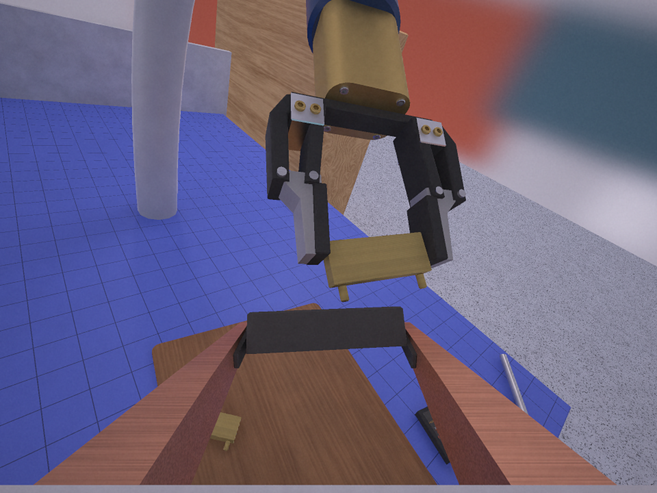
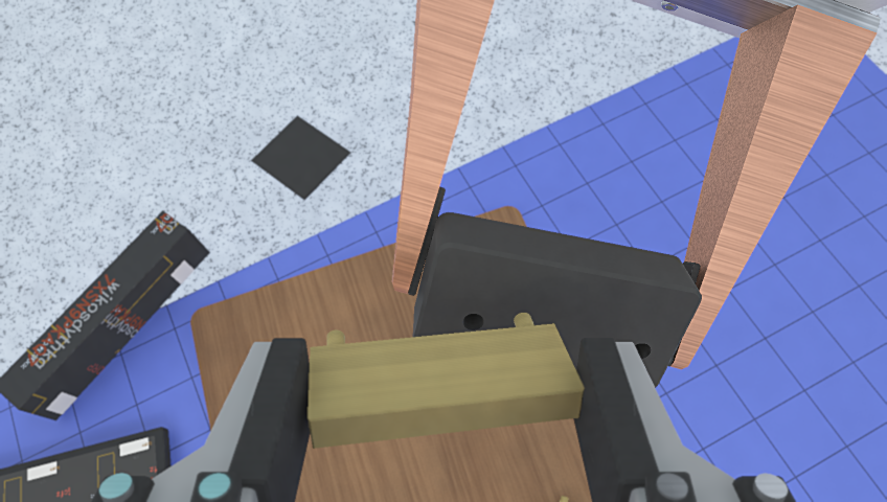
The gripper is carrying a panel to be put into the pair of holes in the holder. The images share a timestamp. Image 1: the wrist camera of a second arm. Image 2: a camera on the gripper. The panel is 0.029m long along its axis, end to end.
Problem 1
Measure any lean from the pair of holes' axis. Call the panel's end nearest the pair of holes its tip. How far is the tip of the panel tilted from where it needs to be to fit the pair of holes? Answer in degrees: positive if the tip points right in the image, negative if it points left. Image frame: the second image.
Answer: -7.8°
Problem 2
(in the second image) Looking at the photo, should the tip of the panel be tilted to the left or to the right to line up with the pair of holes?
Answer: To the right.
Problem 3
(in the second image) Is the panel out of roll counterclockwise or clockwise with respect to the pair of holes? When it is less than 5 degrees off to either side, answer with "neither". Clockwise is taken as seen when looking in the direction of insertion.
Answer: Counterclockwise
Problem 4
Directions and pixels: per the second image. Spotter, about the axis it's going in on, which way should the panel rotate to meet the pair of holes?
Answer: Clockwise
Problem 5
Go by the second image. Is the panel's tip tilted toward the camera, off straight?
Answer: Yes.
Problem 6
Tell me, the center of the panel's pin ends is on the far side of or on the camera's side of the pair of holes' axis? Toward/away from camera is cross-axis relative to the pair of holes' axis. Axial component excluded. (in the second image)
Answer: Camera's side
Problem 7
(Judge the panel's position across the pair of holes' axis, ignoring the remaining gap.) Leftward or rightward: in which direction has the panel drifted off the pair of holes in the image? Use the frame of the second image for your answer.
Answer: Leftward
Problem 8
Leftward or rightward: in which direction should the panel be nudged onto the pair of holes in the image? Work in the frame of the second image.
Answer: Rightward
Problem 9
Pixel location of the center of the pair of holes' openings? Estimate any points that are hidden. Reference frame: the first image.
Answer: (319, 312)
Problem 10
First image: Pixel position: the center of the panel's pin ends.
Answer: (386, 294)
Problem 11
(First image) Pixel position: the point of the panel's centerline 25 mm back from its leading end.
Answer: (374, 245)
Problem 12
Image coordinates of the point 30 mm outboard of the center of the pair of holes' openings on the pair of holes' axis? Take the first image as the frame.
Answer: (316, 251)
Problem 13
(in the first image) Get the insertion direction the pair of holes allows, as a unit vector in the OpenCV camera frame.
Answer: [0.04, 0.96, -0.29]
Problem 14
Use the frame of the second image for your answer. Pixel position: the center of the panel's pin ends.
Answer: (430, 326)
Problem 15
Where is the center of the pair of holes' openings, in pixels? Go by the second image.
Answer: (558, 336)
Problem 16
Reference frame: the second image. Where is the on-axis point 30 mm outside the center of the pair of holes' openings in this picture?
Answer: (581, 426)
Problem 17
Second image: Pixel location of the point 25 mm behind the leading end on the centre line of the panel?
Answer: (447, 405)
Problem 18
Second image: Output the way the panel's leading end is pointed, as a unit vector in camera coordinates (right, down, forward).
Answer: [-0.15, -0.53, 0.83]
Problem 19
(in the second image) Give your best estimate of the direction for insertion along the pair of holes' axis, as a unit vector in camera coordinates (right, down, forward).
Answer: [-0.01, -0.51, 0.86]
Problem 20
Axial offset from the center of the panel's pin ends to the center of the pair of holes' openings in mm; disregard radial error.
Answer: 7.1 mm
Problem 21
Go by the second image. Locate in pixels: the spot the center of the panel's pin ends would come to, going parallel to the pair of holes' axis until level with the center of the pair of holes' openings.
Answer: (430, 308)
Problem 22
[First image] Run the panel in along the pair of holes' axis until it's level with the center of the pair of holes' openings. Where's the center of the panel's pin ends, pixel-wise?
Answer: (387, 309)
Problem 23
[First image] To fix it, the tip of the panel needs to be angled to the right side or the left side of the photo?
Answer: It needs to be angled to the left side.
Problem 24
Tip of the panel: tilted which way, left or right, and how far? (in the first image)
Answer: 8.3° to the right
